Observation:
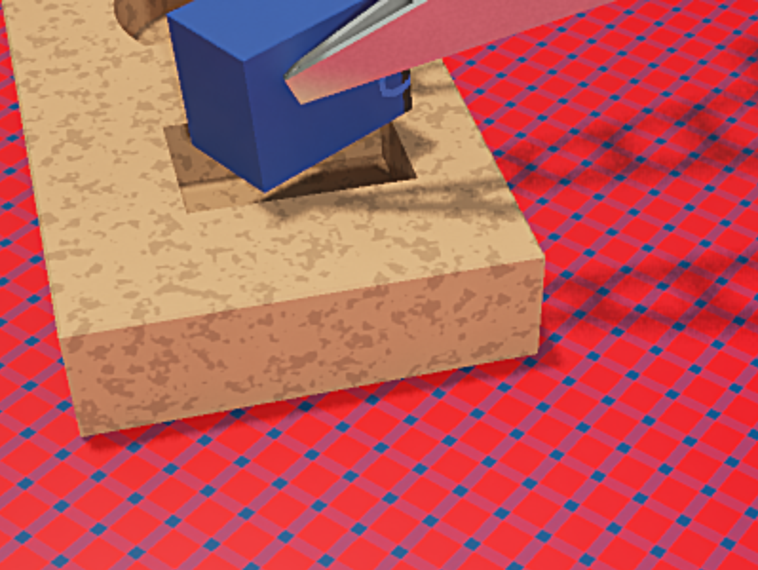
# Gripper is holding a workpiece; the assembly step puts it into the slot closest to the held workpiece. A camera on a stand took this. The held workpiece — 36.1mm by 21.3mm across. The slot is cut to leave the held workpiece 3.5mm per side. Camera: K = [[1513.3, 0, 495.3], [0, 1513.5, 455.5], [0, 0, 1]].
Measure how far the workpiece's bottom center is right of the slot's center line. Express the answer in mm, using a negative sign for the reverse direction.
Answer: +3
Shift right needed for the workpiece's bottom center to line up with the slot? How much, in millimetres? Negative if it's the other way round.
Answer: -3
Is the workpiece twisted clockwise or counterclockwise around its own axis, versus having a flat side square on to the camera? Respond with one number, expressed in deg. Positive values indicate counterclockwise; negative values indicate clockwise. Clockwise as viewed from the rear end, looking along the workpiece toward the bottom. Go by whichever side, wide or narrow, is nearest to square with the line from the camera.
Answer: +36
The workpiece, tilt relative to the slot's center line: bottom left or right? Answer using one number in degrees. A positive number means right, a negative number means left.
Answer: +3
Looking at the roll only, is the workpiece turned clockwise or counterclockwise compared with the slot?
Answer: counterclockwise
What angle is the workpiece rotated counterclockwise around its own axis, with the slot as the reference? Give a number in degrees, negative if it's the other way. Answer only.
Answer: +28
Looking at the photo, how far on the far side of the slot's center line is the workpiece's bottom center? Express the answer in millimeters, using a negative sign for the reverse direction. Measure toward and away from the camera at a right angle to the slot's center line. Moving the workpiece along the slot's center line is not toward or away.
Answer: +2
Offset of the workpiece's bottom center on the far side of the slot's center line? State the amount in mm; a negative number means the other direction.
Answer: +2
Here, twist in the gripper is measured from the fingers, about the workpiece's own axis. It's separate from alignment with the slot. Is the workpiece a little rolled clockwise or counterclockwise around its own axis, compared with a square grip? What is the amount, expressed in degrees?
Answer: 28° counterclockwise
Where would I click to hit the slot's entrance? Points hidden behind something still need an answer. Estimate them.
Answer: (288, 152)
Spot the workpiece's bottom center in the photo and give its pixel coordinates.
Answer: (303, 127)
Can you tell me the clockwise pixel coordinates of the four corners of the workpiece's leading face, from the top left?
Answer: (192, 145), (339, 66), (412, 109), (264, 194)
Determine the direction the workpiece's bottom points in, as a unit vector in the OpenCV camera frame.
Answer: [0.02, 0.68, 0.73]
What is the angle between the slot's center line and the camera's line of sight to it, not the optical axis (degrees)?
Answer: 55
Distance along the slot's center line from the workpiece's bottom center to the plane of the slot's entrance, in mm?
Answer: 4 mm
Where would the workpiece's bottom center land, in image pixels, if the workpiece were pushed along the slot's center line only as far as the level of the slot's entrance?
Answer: (304, 146)
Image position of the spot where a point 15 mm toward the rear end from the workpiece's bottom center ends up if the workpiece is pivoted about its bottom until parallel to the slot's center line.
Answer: (299, 57)
